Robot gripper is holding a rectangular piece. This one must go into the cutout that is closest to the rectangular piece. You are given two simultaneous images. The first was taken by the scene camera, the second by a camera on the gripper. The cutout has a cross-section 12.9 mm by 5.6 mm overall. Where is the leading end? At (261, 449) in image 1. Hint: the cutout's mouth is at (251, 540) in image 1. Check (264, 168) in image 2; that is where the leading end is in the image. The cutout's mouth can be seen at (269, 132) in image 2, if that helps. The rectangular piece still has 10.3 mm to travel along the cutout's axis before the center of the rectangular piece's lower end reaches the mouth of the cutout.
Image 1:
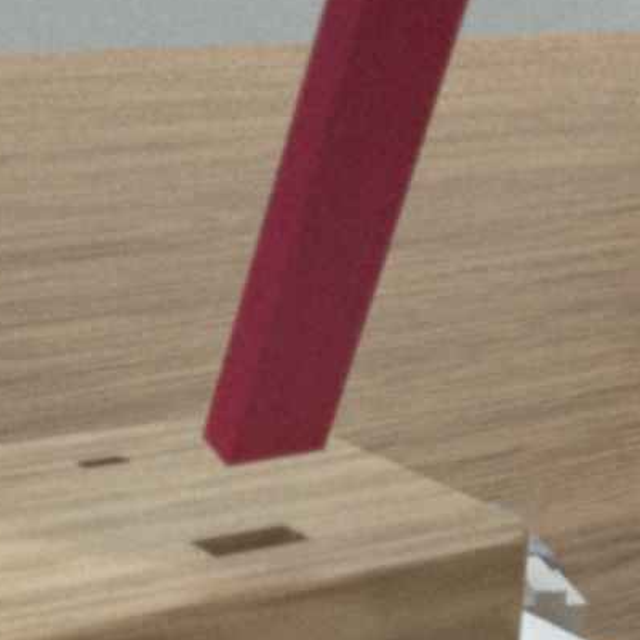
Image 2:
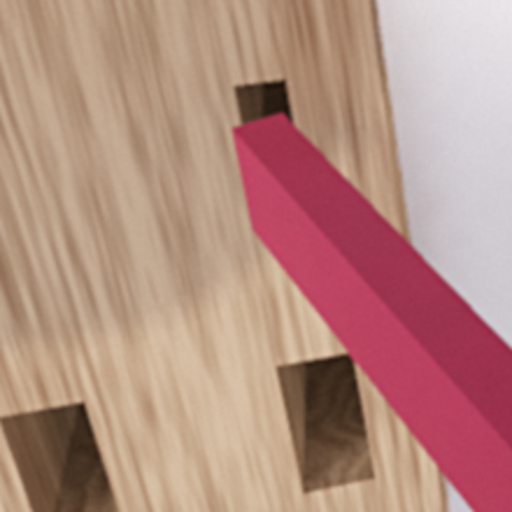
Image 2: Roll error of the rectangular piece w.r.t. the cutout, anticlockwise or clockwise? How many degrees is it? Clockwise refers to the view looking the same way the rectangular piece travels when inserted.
0°
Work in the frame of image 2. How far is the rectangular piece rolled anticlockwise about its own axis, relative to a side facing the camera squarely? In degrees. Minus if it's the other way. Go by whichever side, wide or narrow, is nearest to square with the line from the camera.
-24
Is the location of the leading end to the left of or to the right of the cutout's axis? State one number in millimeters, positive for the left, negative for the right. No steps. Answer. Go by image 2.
+0.2
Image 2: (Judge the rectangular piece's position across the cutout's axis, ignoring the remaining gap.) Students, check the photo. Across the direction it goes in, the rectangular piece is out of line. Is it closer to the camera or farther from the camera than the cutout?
Closer
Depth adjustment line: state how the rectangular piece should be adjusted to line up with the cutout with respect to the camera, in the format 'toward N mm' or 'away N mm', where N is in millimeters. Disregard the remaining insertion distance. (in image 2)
away 0.8 mm
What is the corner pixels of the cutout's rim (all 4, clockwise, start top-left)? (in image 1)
(187, 541), (284, 524), (313, 539), (215, 557)
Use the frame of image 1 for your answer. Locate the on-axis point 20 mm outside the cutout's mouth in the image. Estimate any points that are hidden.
(260, 363)
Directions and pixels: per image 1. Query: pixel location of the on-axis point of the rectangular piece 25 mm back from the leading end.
(320, 256)
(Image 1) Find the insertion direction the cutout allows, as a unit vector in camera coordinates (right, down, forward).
[-0.05, 0.97, 0.22]
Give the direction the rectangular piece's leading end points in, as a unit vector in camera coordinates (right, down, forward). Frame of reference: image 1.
[-0.24, 0.83, 0.51]
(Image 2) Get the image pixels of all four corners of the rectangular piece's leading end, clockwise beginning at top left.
(237, 129), (273, 119), (289, 206), (255, 217)
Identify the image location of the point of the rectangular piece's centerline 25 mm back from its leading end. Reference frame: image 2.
(358, 277)
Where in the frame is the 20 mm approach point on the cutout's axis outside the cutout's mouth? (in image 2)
(261, 220)
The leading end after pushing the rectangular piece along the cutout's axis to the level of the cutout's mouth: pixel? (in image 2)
(268, 126)
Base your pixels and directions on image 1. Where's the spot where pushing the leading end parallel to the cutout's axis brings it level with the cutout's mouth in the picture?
(256, 539)
